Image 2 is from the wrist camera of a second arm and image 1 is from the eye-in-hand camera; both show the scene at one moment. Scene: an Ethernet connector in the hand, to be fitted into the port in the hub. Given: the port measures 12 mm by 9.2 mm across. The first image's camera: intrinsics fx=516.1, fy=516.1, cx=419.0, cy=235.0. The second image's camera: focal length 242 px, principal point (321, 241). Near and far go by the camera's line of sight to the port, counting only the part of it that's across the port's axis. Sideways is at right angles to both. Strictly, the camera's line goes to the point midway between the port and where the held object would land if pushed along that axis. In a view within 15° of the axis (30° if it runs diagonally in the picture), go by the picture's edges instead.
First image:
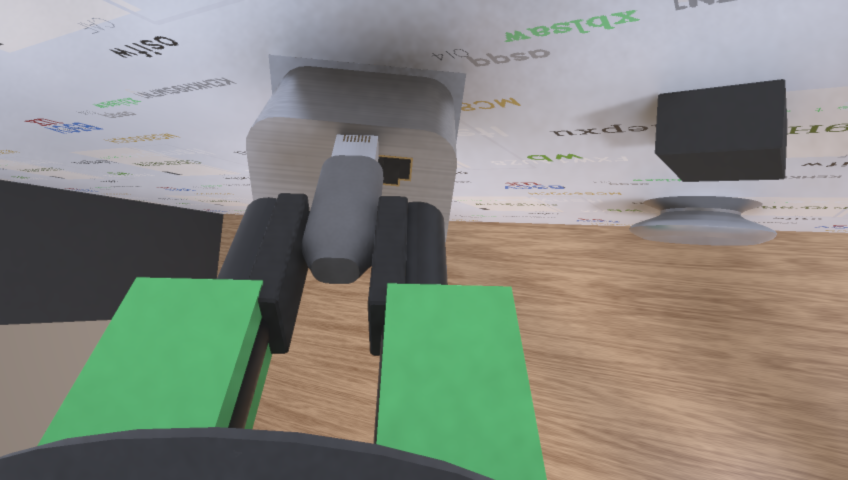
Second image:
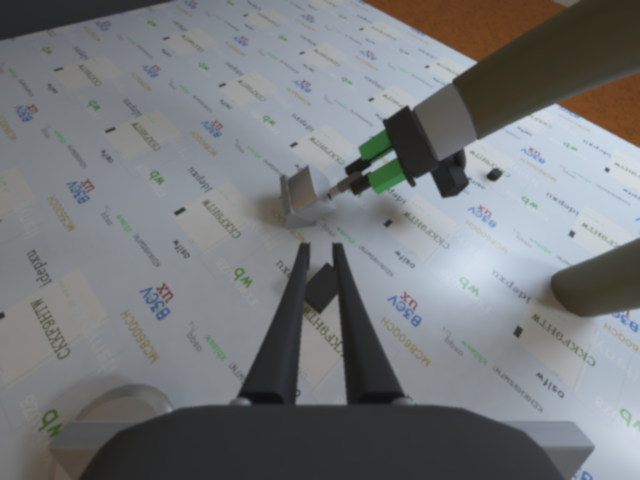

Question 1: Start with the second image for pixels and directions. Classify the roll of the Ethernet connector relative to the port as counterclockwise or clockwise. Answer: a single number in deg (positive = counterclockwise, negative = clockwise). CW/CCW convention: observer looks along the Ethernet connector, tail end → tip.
3
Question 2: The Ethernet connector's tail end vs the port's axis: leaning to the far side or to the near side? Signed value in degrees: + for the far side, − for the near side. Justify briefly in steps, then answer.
If it were straight, the Ethernet connector would be seen about 70° from end-on
It's seen about 67° from end-on
Its tail end leans 70 - 67 = 3° to the near side, so its tip points to the far side
So: -3
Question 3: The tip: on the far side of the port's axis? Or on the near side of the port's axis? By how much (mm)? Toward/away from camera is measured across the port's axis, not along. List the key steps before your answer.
The second image: tip at (331, 193), port at (329, 196)
The first image: tip at (358, 145), port at (390, 167)
Let g be the gap along the axis, d the offset away from the second image's camera, and s the offset downward in the second image
s ≈ -3.2 mm
In the second image it looks 4.3 mm out along the axis: 0.94 g + 0.35 d = 4.3
In the first image it looks -5.0 mm out along the axis: 0.51 g - 0.63 d - 0.58 s = -5.0
Solving: g = 0.4 mm, d = 11.2 mm
So: 11.2 mm to the far side
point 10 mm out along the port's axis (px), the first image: (387, 186)
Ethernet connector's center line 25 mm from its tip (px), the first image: (348, 196)
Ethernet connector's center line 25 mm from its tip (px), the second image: (345, 184)
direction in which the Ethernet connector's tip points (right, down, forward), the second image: [-0.77, 0.38, 0.50]
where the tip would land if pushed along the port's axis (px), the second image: (330, 193)
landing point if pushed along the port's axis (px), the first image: (358, 144)
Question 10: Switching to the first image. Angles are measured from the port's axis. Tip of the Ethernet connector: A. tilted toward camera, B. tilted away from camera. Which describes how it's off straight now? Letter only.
A
